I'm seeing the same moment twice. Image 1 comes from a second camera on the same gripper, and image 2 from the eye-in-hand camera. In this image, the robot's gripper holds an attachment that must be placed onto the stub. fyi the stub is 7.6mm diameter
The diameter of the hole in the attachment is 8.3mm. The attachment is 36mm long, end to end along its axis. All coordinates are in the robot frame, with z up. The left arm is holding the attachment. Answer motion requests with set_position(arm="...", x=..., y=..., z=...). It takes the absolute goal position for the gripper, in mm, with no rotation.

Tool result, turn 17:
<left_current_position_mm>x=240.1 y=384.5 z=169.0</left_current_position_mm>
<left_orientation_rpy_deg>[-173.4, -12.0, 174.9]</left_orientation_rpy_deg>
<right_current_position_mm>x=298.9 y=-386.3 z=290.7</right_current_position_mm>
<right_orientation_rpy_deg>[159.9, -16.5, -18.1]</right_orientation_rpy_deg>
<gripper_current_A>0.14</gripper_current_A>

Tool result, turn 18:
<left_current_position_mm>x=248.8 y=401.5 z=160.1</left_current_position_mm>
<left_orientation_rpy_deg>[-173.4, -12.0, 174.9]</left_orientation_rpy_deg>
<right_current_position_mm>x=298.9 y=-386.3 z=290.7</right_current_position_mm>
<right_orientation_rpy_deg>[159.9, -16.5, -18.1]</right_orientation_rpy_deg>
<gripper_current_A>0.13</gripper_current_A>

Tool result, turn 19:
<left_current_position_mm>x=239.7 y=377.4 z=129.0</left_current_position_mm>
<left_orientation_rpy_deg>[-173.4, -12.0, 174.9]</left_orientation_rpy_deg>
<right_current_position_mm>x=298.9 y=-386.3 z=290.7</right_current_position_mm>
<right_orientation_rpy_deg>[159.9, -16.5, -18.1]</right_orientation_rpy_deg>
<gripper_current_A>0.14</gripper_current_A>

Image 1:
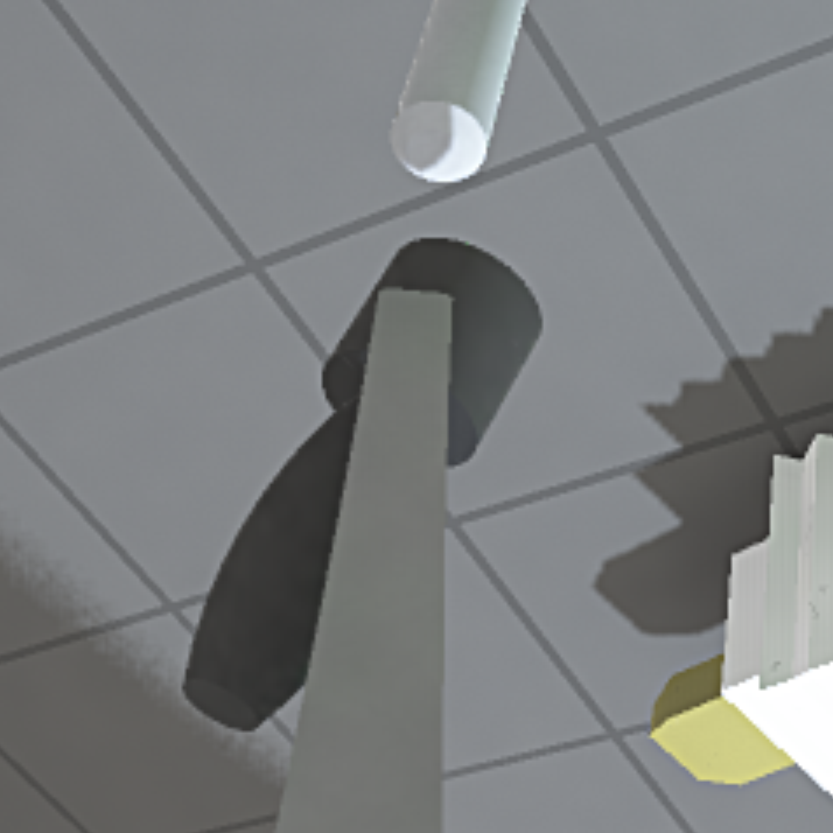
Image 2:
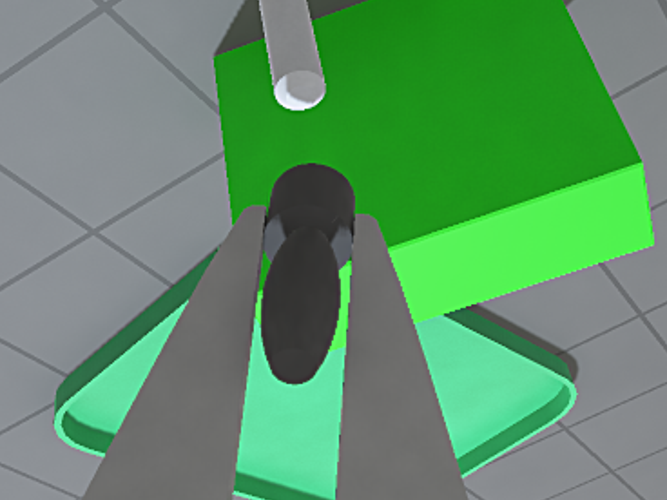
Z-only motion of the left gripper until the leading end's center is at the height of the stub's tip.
set_position(arm="left", x=239.7, y=377.4, z=113.2)
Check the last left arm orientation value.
[-173.4, -12.0, 174.9]
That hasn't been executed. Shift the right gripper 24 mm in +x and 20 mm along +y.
set_position(arm="right", x=322.9, y=-366.3, z=290.7)
